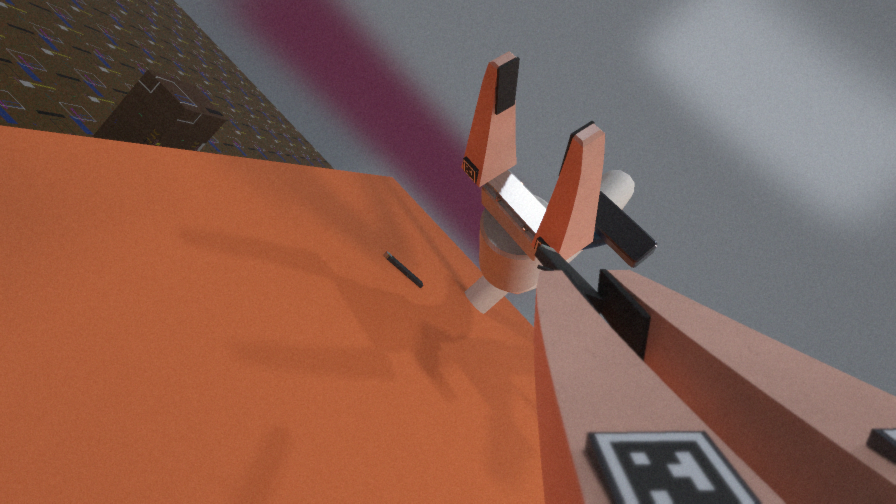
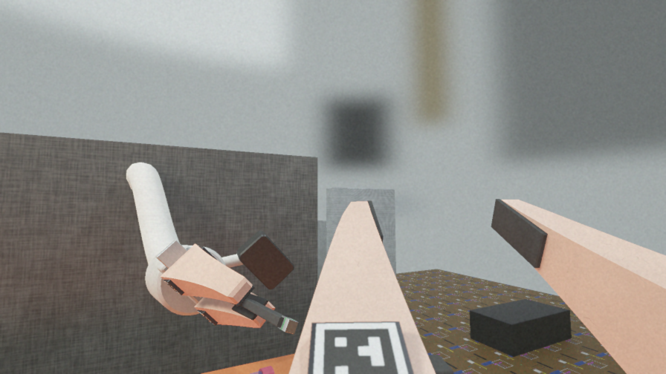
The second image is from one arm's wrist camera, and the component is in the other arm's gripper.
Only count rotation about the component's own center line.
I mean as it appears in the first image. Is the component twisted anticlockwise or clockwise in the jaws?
clockwise
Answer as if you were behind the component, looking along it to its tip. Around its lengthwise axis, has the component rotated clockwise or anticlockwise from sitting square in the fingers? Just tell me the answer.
clockwise
